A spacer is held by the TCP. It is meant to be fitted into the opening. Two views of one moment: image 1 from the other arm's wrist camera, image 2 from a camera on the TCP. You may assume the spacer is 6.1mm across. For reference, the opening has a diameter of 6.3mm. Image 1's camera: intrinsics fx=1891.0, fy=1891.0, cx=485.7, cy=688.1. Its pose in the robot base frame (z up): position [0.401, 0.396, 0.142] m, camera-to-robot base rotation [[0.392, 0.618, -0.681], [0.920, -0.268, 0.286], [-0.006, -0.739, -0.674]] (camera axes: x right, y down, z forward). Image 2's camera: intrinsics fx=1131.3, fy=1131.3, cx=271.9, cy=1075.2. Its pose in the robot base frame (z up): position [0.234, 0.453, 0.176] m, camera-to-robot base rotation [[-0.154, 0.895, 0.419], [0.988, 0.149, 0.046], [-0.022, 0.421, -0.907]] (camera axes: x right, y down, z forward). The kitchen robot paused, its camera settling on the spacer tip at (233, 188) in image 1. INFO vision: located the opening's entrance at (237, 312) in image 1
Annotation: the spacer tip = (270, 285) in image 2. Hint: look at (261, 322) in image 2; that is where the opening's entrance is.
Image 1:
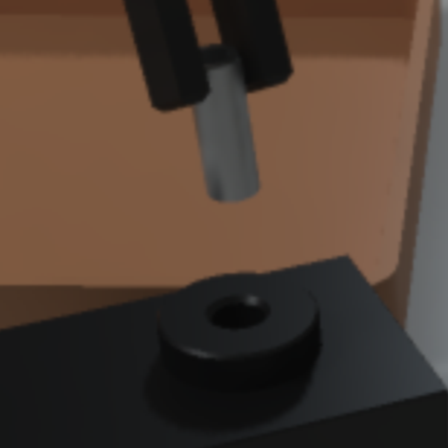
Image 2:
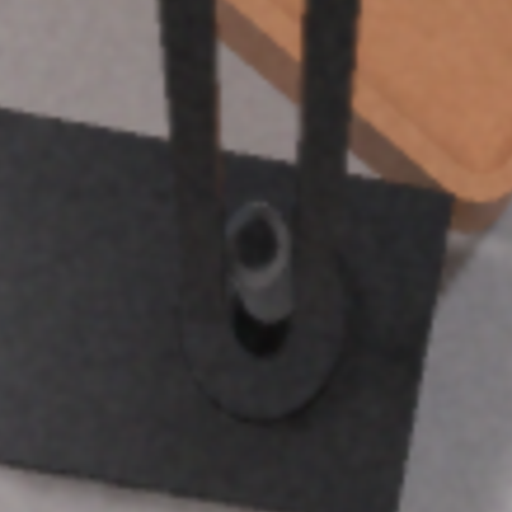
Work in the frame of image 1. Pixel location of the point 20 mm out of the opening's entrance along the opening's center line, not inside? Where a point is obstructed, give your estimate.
(220, 153)
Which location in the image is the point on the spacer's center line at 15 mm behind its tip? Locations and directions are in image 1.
(212, 62)
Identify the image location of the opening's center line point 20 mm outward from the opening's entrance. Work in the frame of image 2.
(254, 283)
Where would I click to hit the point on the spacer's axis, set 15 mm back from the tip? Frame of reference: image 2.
(257, 247)
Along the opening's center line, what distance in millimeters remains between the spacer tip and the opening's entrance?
15 mm
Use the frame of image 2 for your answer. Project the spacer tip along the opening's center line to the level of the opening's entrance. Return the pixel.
(273, 313)
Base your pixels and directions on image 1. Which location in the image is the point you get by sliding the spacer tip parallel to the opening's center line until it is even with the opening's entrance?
(245, 305)
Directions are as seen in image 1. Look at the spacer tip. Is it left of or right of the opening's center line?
right
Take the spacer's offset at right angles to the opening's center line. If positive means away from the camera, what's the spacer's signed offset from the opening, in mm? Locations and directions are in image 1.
+1 mm
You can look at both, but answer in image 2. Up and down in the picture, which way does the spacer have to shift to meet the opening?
Down
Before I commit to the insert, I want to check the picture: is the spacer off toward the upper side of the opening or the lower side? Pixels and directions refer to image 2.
It's off toward the upper side in the picture.
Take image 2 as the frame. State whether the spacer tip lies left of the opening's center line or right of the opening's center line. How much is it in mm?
right, 1 mm
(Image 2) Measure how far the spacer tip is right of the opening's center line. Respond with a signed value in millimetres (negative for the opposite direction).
1
